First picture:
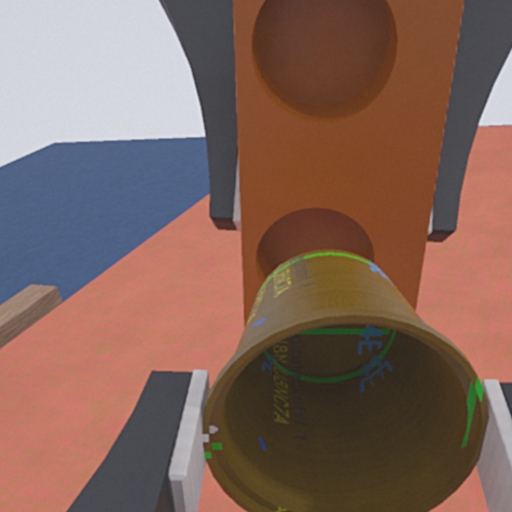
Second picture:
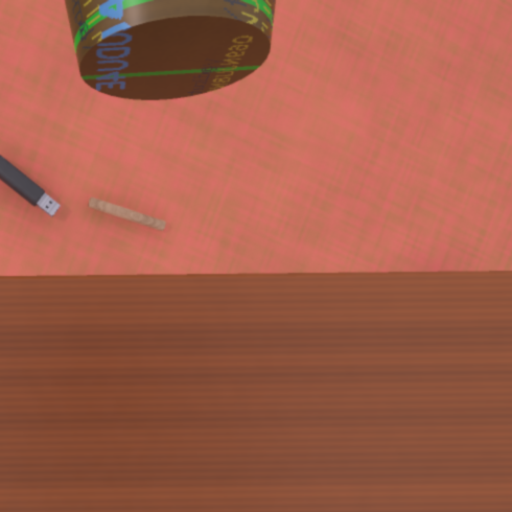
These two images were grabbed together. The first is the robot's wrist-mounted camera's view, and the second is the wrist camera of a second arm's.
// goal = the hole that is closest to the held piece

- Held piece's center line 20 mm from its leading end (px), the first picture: [334, 373]

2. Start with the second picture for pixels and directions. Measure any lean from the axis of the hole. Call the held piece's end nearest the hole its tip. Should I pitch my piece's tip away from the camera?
No.

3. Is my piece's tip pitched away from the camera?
Yes.
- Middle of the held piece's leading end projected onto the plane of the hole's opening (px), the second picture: [175, 339]
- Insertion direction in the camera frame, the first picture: [0.04, -0.59, 0.81]
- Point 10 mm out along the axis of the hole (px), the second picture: [173, 284]
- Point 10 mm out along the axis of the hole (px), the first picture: [315, 282]

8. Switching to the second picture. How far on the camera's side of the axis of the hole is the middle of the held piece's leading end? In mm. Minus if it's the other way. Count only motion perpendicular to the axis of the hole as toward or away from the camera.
11.2

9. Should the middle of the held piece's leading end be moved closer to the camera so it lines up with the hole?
No
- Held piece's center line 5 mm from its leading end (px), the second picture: [171, 30]

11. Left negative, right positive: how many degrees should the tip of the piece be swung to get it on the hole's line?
-2.3°

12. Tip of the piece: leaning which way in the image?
Right
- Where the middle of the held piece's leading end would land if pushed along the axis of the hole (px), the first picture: [321, 224]
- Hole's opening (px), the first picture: [314, 263]
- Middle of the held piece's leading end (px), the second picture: [172, 64]
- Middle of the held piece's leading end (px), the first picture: [325, 316]
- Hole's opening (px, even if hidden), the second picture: [174, 343]
